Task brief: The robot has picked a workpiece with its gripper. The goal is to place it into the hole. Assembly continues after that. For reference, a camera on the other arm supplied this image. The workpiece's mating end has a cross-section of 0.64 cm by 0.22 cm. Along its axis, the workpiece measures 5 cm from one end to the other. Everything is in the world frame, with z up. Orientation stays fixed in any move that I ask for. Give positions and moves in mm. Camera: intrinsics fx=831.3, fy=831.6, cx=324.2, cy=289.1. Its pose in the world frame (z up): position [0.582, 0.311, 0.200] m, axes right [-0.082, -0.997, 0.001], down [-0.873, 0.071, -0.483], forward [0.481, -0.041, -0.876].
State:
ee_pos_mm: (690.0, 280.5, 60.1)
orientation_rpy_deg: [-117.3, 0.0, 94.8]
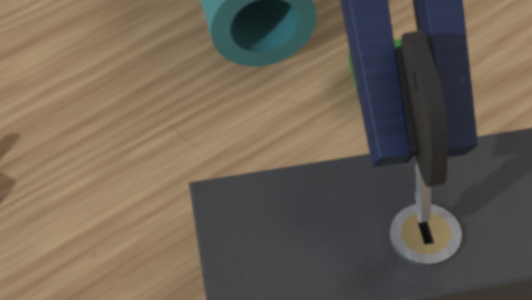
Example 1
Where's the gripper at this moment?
(690.0, 280.5, 60.1)
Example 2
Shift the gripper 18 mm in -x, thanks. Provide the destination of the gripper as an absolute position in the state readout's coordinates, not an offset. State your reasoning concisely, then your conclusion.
Now at (690.0, 280.5, 60.1)
Move by (-18.0, 0.0, 0.0)
x: 690.0 - 18.0 = 672.0
y: 280.5 + 0.0 = 280.5
z: 60.1 + 0.0 = 60.1
=> (672.0, 280.5, 60.1)
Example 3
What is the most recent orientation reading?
[-117.3, 0.0, 94.8]
